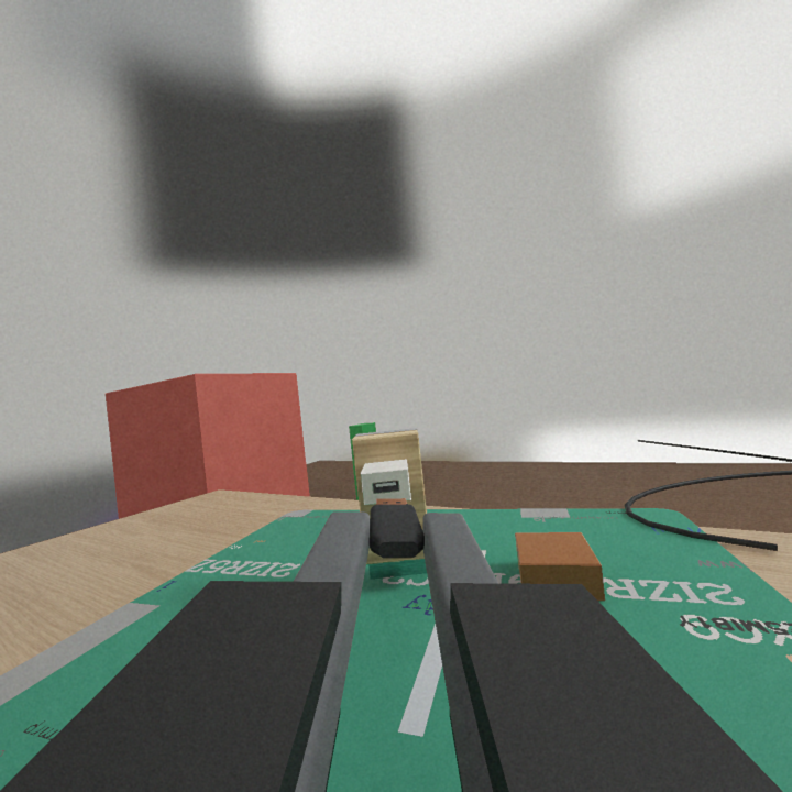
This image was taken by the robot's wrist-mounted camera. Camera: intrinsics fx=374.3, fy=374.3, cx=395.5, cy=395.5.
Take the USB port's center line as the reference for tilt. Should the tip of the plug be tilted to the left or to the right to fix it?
The tip should be tilted to the right.
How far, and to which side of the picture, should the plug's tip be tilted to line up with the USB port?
4° to the right
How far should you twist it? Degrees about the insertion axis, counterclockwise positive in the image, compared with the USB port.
+7
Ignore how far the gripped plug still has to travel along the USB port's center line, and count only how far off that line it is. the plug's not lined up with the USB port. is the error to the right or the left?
to the right
